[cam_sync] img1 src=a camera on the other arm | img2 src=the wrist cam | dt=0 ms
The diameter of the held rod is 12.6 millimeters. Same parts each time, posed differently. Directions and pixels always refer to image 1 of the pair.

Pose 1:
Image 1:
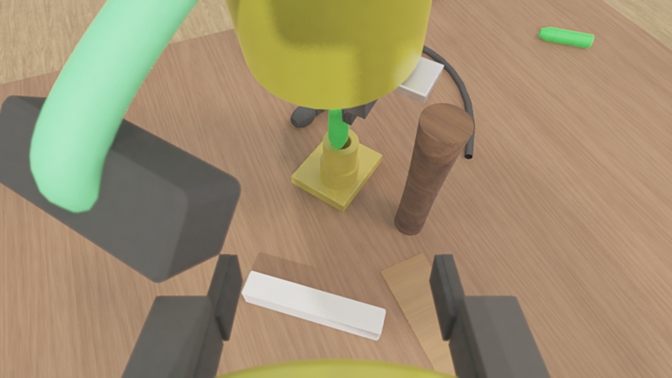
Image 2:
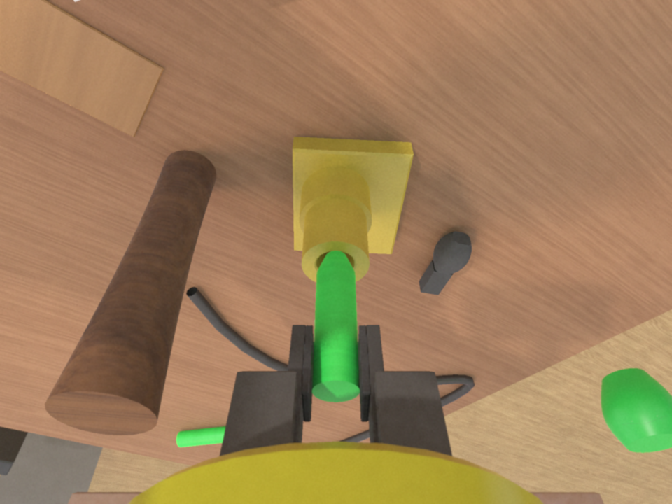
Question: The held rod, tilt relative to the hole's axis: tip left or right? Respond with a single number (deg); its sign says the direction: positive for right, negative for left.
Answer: 0
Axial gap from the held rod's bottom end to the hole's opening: 0.000 m

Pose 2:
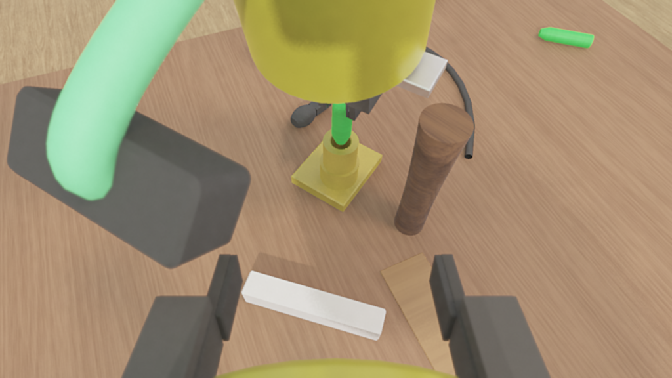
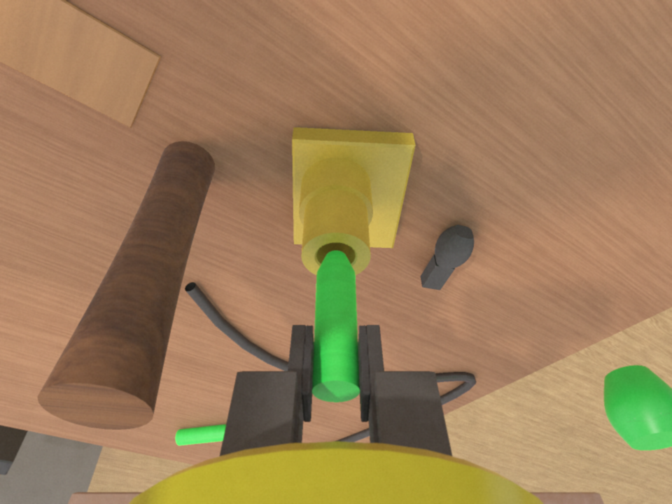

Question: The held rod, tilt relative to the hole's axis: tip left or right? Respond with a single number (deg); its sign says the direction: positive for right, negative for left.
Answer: 0
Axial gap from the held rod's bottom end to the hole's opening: 0.000 m

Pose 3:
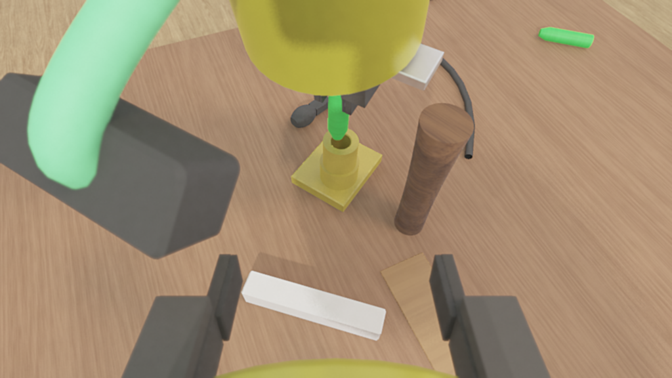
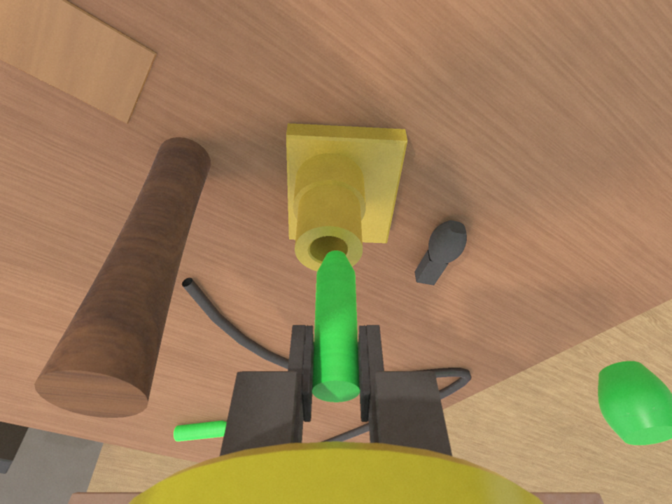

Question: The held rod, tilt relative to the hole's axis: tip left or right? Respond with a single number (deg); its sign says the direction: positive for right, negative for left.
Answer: 0
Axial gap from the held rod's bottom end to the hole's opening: 0.004 m

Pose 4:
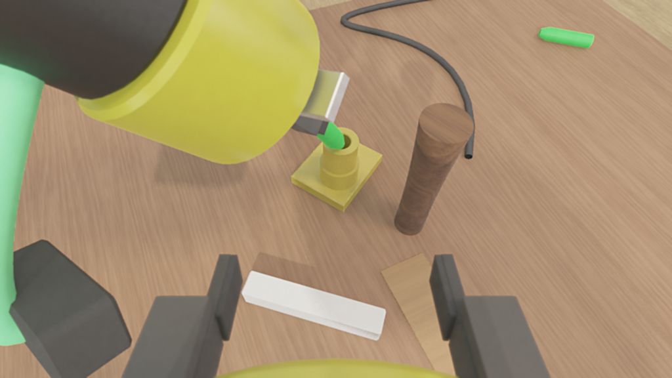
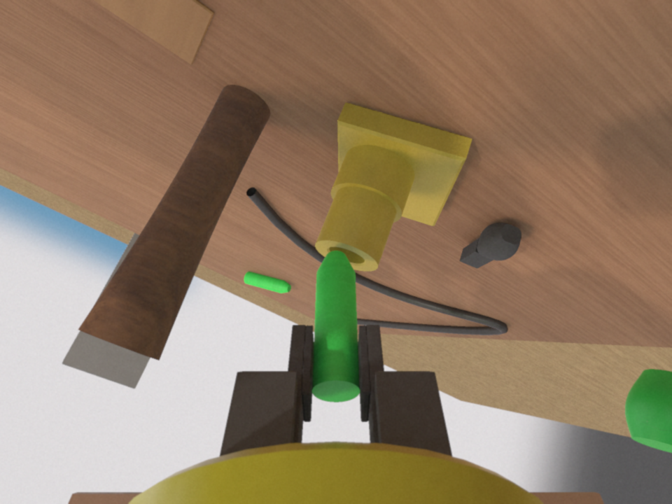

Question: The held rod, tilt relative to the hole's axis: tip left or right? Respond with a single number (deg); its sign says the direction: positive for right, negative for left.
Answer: 28
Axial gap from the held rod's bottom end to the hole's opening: 0.004 m
